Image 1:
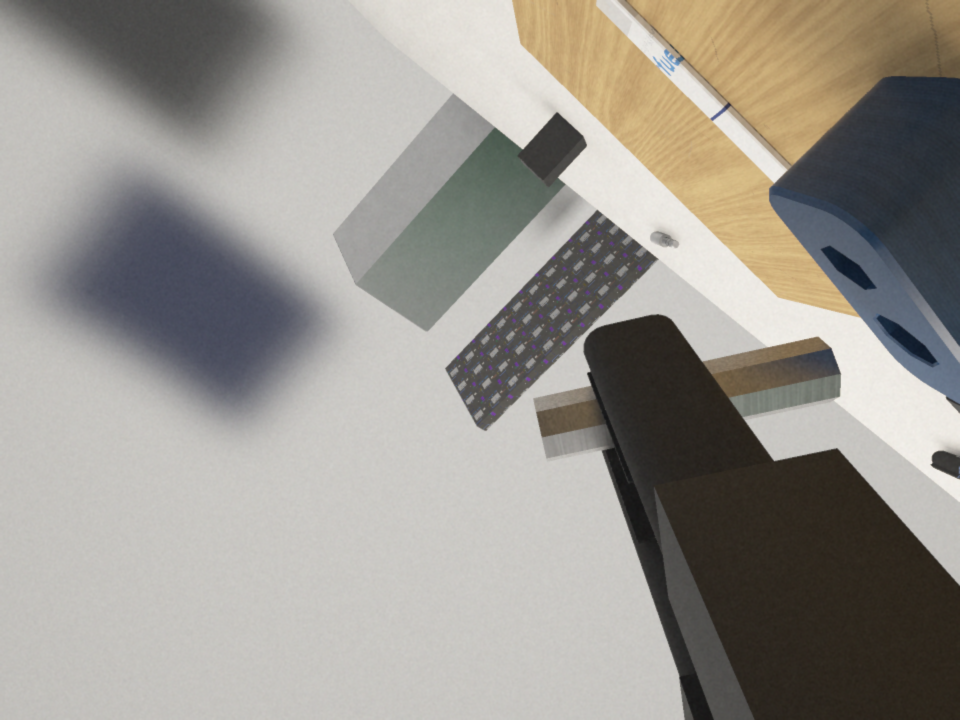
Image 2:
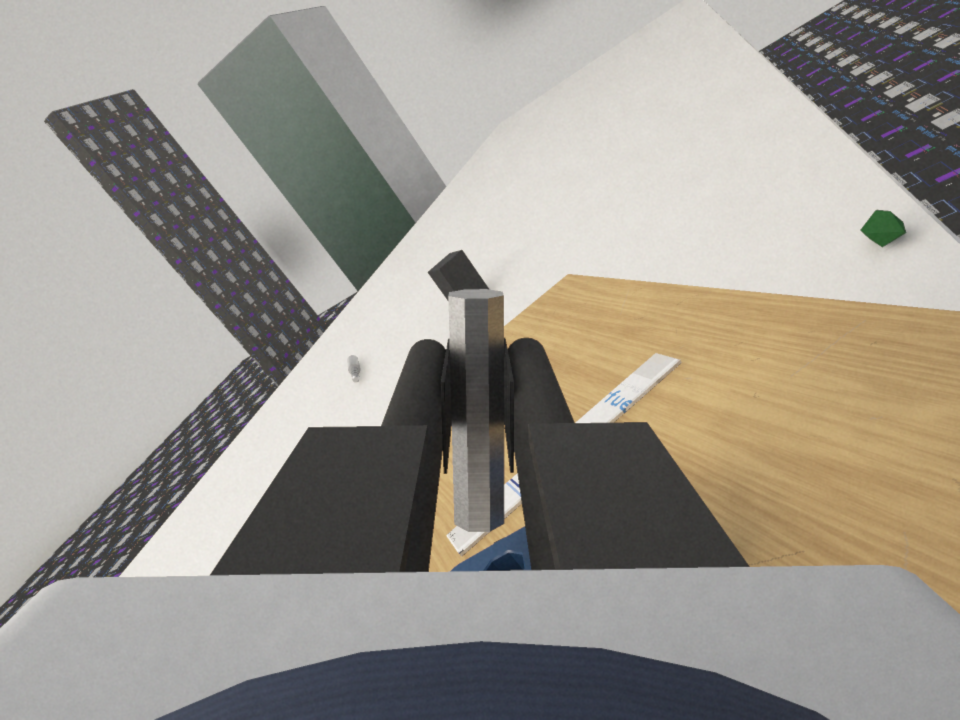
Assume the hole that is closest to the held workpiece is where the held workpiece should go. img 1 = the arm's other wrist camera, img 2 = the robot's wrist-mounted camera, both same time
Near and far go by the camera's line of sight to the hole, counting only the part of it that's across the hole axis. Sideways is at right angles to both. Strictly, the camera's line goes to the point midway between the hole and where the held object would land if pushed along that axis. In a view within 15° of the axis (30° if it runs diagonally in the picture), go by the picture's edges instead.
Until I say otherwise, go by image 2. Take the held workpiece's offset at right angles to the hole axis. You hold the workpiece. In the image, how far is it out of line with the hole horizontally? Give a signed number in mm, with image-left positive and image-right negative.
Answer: -5.0 mm

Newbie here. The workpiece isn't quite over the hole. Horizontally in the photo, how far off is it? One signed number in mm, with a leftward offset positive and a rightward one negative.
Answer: -5.0 mm

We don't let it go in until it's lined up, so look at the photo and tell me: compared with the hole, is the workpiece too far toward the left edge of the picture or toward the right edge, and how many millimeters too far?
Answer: Toward the right edge, 5.0 mm

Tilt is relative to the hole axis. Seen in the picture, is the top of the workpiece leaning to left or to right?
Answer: right

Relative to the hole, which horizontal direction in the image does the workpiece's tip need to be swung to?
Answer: Right

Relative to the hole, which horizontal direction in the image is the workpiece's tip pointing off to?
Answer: Left

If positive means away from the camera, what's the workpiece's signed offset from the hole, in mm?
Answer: +5.2 mm

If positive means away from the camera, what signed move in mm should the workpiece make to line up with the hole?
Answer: -5.2 mm

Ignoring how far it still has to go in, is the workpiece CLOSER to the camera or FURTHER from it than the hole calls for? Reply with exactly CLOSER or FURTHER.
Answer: FURTHER
